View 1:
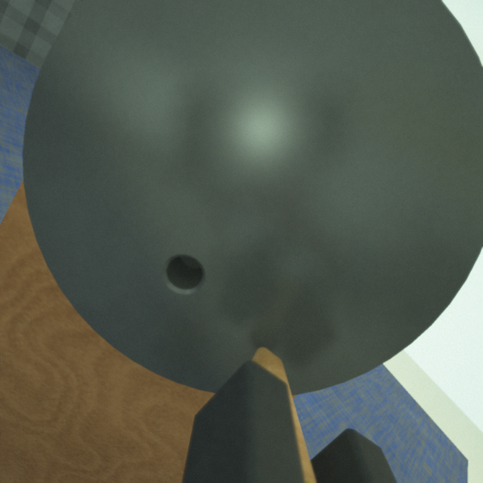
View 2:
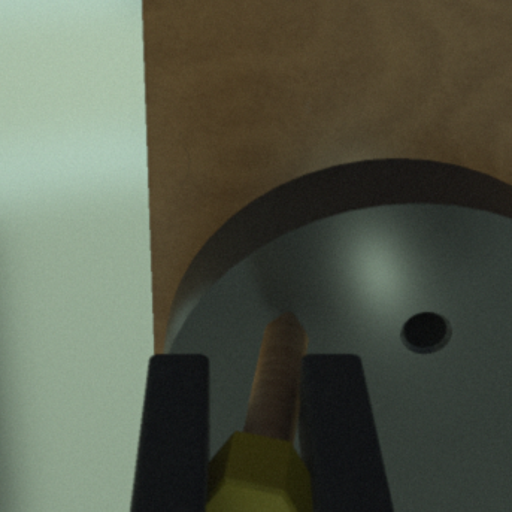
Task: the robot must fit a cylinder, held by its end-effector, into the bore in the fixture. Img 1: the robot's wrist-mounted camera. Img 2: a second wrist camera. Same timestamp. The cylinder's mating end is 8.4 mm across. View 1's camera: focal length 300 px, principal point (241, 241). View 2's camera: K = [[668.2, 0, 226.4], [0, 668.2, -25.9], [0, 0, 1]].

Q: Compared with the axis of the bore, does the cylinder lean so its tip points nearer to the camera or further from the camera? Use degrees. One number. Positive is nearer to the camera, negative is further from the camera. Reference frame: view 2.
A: -4
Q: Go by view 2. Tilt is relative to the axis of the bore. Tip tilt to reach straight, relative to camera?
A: 4° toward the camera.
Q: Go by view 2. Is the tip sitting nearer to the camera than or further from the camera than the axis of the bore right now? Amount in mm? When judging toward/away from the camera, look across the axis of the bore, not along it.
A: nearer, 11.1 mm
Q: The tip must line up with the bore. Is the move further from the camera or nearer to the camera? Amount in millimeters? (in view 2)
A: further, 11.1 mm
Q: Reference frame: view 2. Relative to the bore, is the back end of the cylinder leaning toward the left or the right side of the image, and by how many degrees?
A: Toward the left side, 12 degrees
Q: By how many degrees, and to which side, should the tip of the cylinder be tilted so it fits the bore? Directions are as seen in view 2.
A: 12° to the left
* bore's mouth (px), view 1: (183, 274)
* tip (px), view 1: (262, 351)
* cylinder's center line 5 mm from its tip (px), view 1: (265, 367)
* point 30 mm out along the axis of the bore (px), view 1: (134, 365)
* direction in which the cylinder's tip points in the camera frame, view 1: [-0.11, -0.46, 0.88]
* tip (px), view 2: (289, 317)
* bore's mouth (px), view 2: (426, 333)
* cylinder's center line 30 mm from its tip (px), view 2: (264, 458)
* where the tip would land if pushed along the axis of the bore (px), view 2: (289, 315)
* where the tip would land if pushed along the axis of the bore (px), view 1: (262, 349)
